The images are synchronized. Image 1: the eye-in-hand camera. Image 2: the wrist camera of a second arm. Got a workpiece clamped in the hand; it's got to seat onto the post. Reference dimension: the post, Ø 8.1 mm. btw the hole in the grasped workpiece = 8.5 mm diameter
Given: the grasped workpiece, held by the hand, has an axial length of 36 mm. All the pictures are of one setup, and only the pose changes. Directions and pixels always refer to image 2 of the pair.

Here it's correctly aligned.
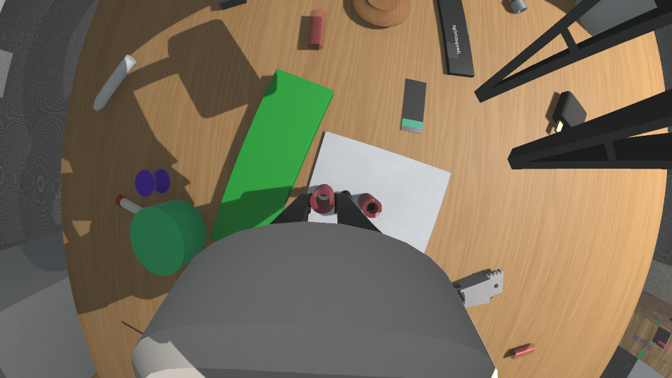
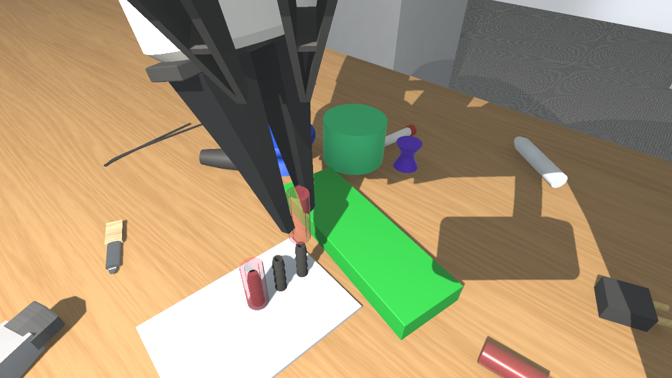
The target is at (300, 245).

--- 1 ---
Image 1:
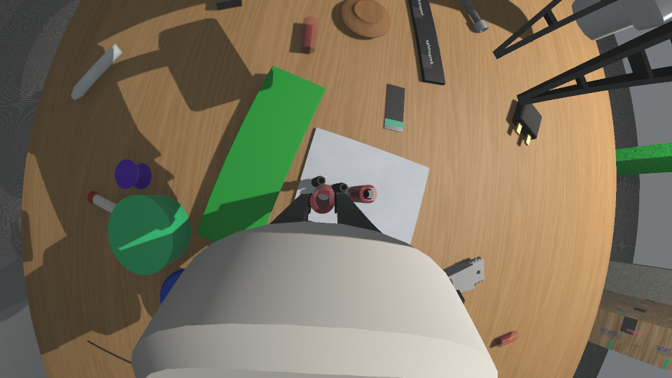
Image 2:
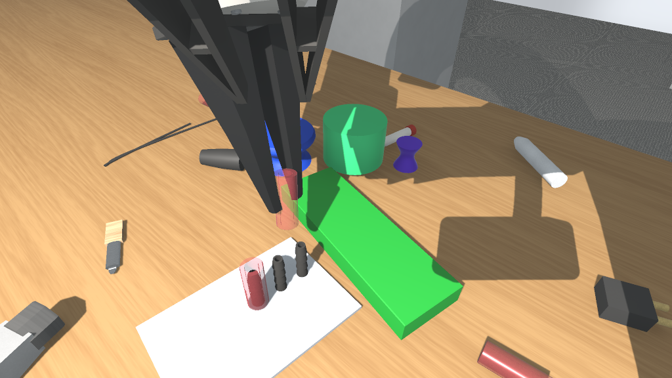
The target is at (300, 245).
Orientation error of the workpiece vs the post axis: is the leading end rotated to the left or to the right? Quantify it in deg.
Left, 2°
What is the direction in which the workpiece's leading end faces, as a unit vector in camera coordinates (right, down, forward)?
[-0.02, 0.89, 0.45]

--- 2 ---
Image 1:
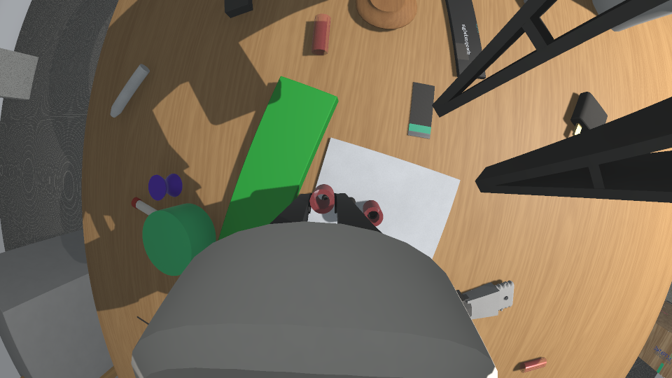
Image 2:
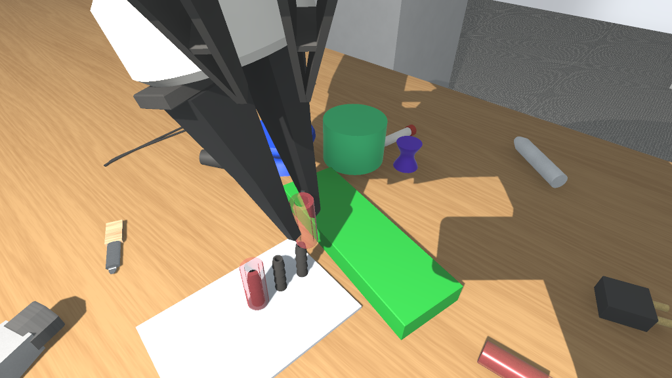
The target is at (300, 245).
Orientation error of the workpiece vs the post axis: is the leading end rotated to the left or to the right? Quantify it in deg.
Right, 4°
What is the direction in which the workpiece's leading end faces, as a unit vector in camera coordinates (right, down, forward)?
[0.04, 0.71, 0.71]

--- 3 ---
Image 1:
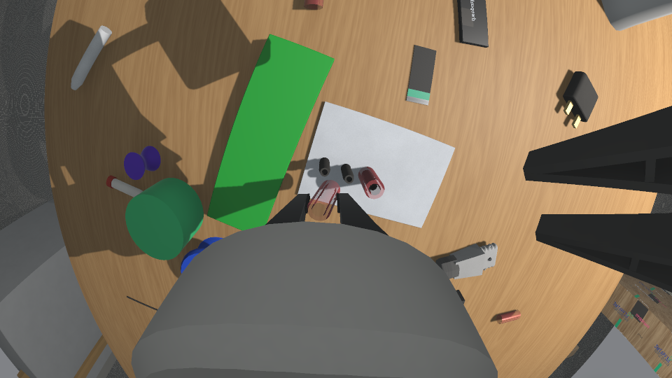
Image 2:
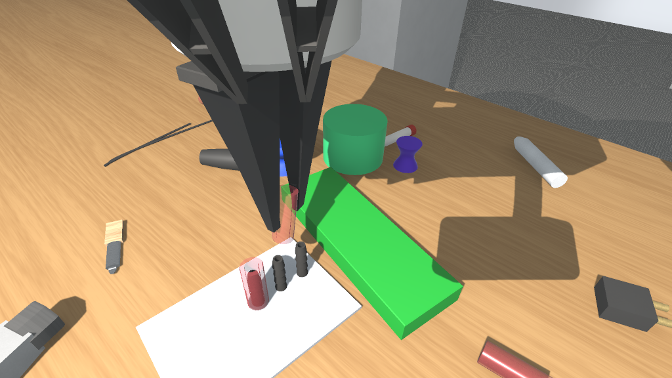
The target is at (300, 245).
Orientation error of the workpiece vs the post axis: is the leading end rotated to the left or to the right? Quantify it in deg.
Left, 8°
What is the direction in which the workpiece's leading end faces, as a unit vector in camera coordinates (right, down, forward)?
[-0.13, 0.86, 0.49]

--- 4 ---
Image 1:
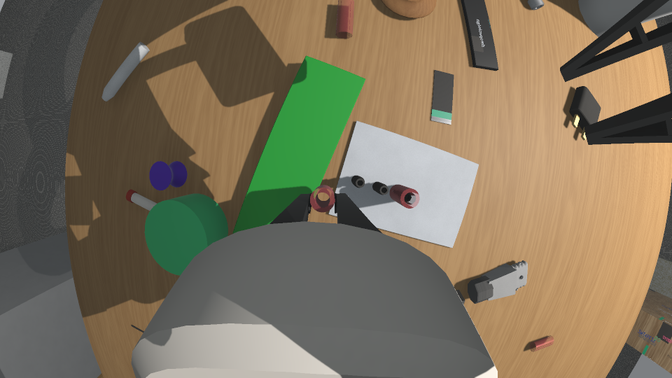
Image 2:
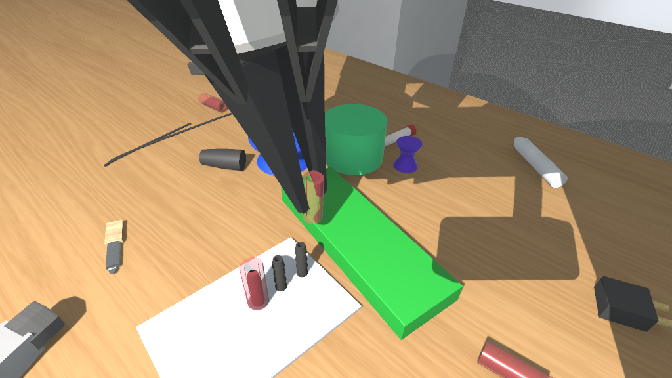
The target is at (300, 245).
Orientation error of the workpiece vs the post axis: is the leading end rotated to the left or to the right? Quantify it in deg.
Left, 2°
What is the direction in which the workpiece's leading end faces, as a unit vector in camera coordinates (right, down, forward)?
[-0.05, 0.75, 0.66]
